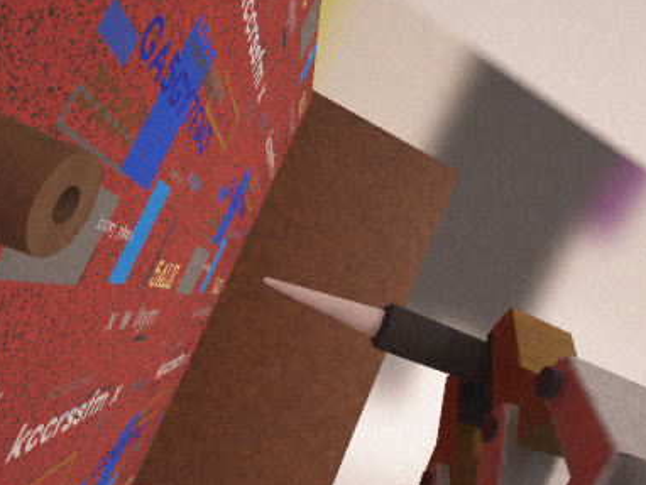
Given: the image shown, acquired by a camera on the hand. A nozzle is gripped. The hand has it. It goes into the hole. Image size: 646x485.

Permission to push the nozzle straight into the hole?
Yes. It's lined up and straight, so slide it straight in.
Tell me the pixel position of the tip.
[264, 279]
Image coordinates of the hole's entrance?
[66, 205]
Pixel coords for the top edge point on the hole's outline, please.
[76, 186]
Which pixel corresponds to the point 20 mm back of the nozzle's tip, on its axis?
[372, 321]
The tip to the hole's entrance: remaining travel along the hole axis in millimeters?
28.5 mm
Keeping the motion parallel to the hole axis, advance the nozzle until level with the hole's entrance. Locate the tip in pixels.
[68, 204]
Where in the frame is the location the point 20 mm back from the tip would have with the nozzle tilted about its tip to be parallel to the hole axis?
[372, 321]
